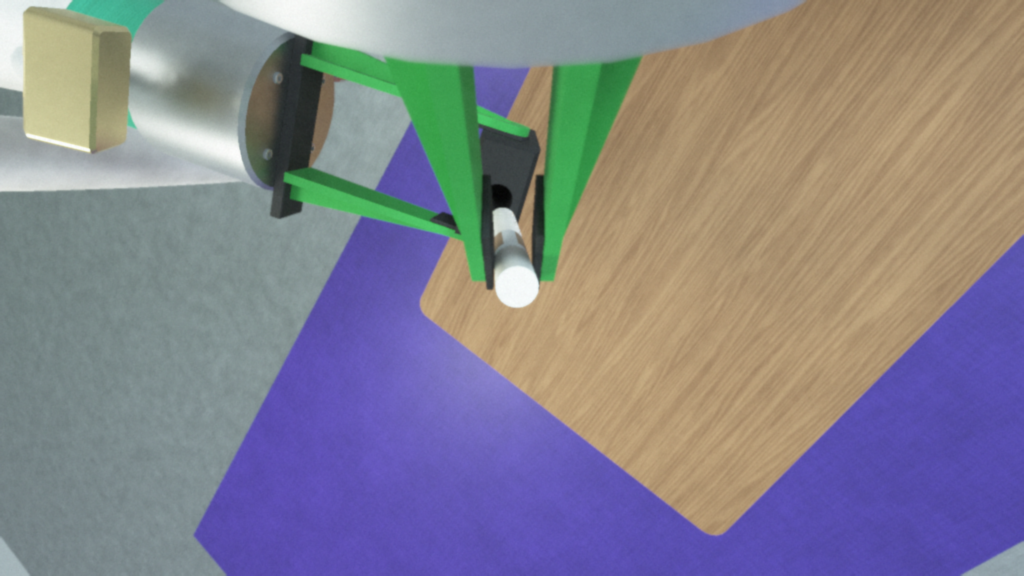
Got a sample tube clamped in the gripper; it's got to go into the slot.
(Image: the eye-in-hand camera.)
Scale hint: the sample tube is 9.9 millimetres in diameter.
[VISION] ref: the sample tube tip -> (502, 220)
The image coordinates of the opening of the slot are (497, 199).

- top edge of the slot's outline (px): (497, 183)
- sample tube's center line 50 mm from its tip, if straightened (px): (499, 263)
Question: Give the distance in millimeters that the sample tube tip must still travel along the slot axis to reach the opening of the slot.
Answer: Hard to tell from nearly end-on: probably 23 to 49 mm. A side view would help.
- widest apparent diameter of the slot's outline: 30 px
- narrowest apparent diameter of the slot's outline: 30 px
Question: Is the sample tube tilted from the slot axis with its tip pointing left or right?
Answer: left
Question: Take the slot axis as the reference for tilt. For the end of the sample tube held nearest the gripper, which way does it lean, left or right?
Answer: right
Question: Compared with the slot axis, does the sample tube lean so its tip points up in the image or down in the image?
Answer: down
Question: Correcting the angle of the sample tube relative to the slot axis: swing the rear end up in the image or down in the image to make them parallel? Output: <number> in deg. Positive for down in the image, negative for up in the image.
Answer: +5
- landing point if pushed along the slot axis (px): (503, 203)
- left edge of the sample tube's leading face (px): (490, 220)
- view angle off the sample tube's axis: 10 deg
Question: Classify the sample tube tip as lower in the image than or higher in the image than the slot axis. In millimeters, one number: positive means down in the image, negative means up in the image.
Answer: +2
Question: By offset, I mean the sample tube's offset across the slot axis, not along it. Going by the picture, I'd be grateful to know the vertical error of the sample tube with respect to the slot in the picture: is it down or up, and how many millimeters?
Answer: Down, 2 mm
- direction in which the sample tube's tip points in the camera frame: [-0.06, -0.29, 0.95]
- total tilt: 6 deg
